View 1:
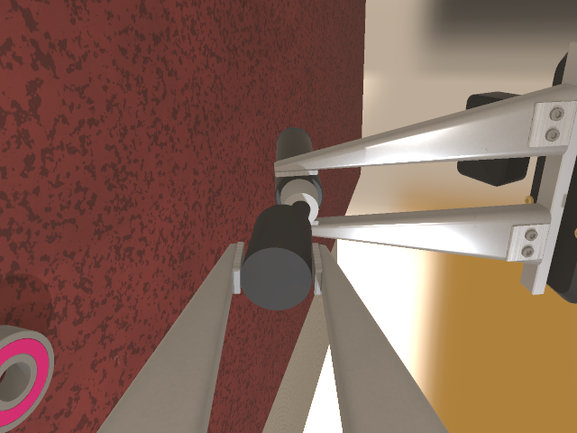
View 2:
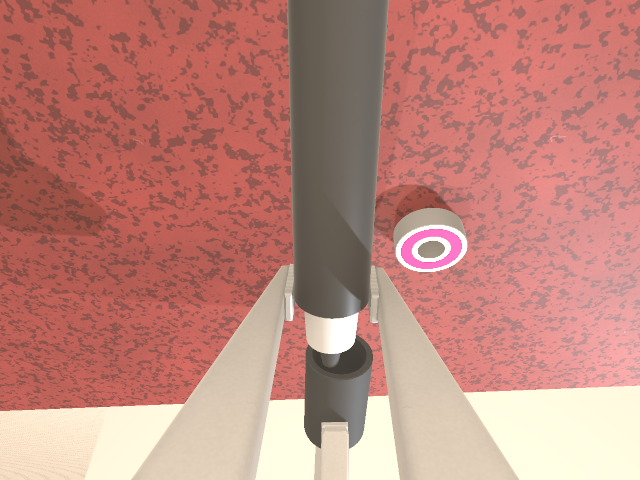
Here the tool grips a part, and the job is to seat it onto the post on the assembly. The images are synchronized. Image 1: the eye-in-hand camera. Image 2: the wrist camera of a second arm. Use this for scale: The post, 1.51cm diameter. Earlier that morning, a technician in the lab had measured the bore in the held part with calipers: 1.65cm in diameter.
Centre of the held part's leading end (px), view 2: [339, 353]
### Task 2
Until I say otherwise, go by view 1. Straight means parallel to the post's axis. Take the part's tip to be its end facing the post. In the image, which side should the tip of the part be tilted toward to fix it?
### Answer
Left
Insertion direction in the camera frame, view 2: [0.01, -0.88, -0.47]
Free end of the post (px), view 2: [330, 361]
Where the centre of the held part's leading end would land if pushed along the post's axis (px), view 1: [282, 227]
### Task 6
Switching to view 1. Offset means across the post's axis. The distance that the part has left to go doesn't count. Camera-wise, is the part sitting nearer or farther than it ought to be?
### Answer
farther
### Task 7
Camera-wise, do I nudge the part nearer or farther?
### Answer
nearer
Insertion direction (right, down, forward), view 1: [-0.02, -0.40, 0.92]
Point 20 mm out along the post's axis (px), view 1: [304, 246]
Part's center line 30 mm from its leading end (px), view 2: [334, 418]
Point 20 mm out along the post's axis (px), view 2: [329, 411]
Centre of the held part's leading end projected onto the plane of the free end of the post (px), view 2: [339, 346]
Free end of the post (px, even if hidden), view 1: [301, 219]
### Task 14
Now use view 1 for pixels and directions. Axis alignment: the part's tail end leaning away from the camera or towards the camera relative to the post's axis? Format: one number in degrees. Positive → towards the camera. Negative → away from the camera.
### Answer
+2
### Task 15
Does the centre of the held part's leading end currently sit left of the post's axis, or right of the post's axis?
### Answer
Left
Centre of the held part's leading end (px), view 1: [282, 230]
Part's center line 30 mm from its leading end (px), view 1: [276, 273]
